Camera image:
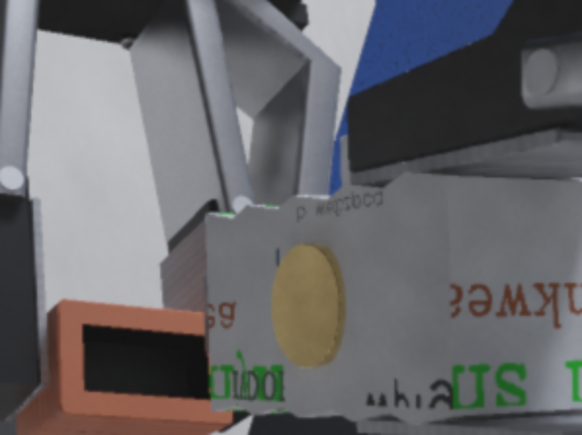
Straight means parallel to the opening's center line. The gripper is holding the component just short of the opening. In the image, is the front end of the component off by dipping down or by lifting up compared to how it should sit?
up

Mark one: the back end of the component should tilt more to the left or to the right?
left

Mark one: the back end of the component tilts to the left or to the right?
right

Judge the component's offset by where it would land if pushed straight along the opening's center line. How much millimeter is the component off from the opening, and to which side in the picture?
6.6 mm to the right

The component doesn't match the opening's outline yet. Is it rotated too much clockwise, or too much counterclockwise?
It's rotated too much counterclockwise.
